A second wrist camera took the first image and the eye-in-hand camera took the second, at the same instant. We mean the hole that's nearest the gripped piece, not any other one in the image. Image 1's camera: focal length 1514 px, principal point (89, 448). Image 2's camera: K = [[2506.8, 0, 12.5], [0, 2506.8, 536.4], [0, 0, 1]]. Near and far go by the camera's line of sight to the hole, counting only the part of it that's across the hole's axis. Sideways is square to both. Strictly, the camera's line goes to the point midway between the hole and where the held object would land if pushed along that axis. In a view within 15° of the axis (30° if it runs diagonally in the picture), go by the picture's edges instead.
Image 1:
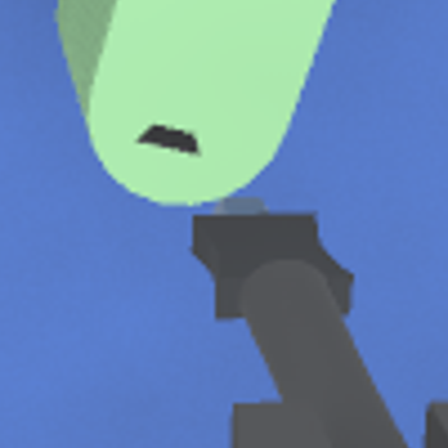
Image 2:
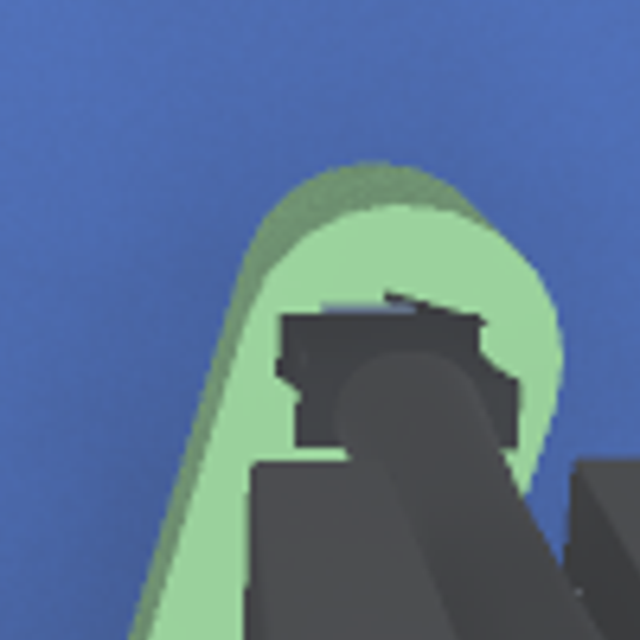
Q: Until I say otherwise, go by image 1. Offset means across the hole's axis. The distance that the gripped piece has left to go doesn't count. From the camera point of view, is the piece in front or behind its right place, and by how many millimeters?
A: Behind, 4 mm
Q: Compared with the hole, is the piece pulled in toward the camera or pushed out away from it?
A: Pushed out
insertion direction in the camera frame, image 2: [0.08, -0.23, 0.97]
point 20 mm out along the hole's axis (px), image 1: (207, 225)
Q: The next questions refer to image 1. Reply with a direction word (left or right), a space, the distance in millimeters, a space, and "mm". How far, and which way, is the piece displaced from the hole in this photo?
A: right 4 mm
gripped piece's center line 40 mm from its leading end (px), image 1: (328, 393)
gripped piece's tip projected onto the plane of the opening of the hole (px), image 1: (217, 156)
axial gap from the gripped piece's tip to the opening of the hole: 11 mm
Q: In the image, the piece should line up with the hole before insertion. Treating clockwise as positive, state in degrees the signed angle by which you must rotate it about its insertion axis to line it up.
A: +16°
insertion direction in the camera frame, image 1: [-0.12, -0.55, 0.82]
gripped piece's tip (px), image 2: (364, 313)
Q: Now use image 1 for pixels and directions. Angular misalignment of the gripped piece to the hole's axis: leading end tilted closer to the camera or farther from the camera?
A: farther
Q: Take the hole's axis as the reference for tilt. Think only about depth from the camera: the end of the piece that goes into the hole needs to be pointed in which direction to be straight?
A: Toward the camera
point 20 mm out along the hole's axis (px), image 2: (459, 373)
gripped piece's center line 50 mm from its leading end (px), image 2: (484, 596)
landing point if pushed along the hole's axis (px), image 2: (354, 287)
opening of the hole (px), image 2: (431, 321)
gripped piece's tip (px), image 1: (240, 203)
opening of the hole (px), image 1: (170, 138)
